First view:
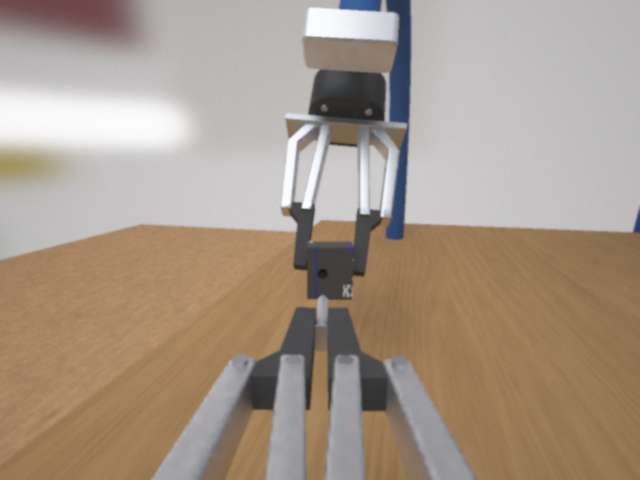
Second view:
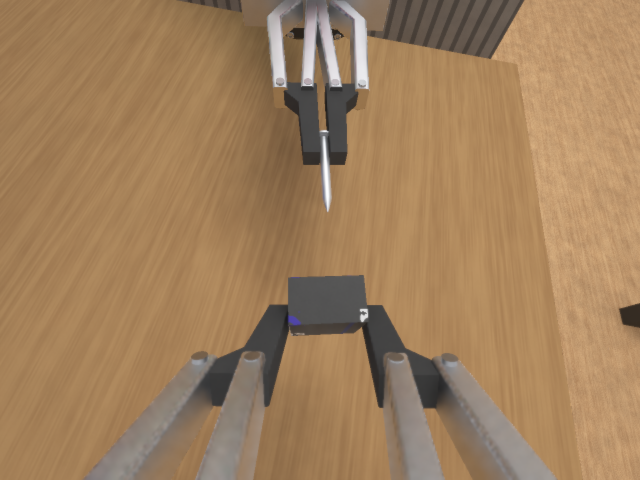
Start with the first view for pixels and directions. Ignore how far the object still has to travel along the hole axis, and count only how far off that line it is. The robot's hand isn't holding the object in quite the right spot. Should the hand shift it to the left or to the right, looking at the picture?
It should shift it to the left.

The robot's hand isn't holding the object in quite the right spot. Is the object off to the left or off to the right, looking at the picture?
It's off to the right.
